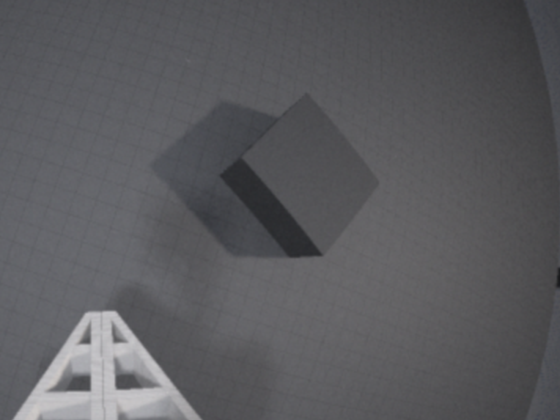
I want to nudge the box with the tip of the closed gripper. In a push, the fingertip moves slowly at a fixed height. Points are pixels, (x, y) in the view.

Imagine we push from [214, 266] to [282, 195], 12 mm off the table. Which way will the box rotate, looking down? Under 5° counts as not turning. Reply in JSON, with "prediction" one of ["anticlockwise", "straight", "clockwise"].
{"prediction": "straight"}
